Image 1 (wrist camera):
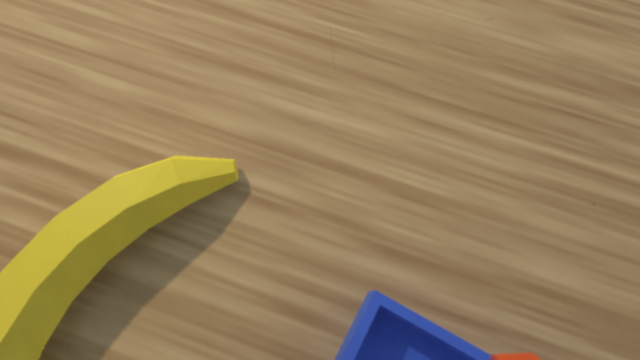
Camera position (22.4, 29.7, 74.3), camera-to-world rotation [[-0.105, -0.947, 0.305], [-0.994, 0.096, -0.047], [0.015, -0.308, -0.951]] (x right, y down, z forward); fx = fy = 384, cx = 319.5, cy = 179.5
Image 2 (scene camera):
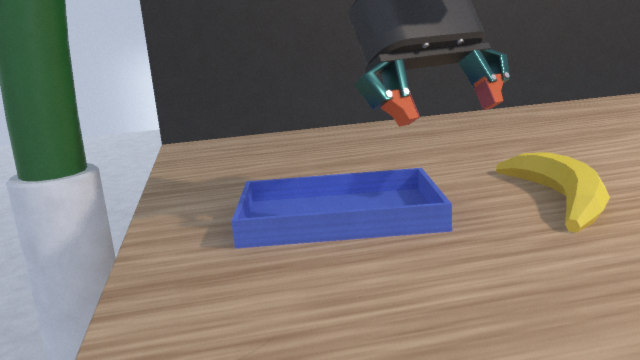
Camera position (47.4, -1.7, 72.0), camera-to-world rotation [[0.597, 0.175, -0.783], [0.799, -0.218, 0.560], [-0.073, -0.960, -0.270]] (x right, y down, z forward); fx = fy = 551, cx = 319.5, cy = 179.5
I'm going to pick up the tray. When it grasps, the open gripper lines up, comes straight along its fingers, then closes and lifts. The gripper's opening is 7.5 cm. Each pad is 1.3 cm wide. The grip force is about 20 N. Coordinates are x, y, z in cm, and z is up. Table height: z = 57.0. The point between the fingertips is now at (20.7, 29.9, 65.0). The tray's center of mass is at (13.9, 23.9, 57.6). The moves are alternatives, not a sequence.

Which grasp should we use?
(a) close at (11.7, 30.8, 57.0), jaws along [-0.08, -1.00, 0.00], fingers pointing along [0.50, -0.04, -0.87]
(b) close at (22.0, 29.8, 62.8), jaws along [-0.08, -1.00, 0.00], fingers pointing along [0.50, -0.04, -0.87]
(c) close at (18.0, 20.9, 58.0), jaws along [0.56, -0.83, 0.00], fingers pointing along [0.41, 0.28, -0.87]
(c)

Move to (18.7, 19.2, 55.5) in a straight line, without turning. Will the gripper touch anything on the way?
Yes

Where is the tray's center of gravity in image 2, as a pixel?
(338, 209)

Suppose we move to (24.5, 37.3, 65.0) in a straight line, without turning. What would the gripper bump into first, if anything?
Nothing

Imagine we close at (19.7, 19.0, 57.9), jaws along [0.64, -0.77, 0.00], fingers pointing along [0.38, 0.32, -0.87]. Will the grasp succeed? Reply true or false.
true

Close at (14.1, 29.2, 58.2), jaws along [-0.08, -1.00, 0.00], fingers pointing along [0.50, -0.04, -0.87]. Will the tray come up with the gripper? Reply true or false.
false

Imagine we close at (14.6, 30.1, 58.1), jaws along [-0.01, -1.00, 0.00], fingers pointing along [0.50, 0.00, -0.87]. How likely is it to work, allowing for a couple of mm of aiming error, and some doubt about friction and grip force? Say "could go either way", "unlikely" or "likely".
likely
